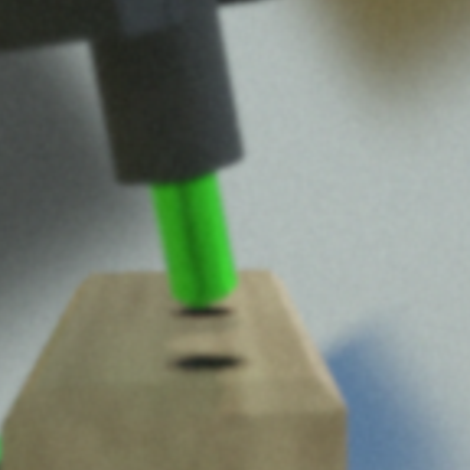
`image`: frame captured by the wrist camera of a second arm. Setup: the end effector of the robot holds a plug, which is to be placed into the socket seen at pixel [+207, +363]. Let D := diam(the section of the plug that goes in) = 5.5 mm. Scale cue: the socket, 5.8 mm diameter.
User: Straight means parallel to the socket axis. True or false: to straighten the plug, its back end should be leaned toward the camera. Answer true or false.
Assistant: false

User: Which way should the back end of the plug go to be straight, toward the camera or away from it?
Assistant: Away from the camera, by 7°.

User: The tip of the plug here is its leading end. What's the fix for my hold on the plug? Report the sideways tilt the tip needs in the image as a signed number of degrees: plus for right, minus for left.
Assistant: -10°

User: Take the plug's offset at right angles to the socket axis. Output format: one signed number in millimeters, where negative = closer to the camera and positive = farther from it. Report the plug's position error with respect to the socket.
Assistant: -8.0

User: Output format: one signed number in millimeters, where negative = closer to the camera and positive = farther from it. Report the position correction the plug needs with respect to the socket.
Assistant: 8.0

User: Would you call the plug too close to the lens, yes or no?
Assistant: Yes
